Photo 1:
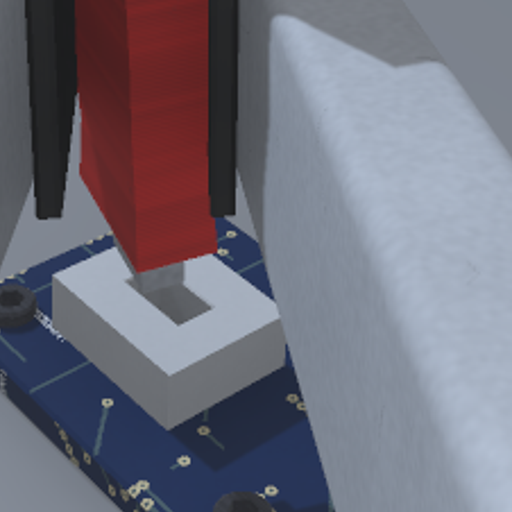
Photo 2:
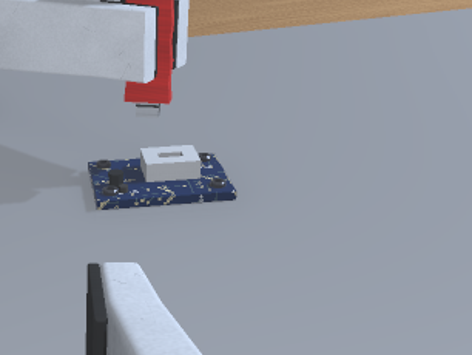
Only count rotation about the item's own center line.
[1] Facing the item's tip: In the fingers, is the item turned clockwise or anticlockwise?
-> clockwise
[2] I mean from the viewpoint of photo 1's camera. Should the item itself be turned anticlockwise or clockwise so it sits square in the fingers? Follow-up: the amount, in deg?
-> 21° clockwise
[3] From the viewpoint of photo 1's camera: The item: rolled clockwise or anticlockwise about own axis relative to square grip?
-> anticlockwise
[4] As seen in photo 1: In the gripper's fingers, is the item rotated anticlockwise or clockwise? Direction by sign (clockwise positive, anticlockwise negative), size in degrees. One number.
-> -21
